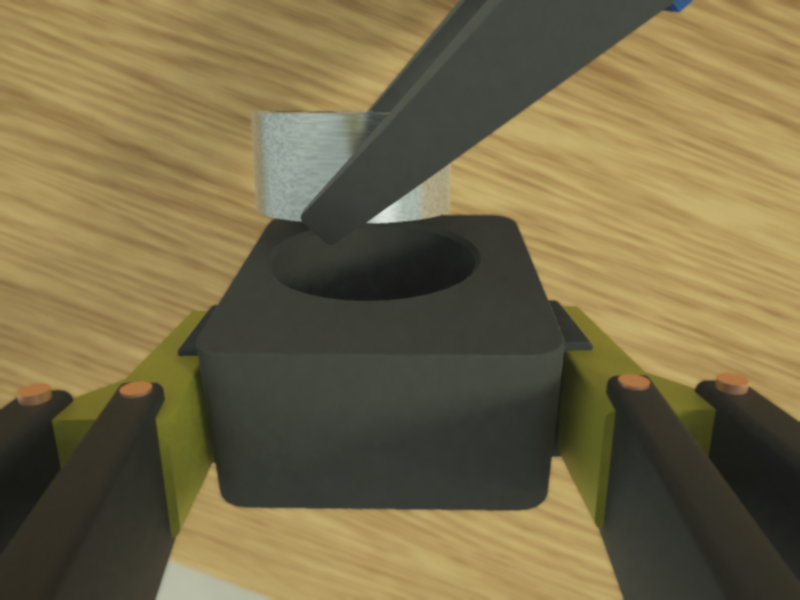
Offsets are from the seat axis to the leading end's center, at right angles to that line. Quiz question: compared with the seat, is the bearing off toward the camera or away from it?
Away from it

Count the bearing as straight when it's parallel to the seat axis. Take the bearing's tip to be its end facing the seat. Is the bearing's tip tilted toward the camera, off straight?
Yes.

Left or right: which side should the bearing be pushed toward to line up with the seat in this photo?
right
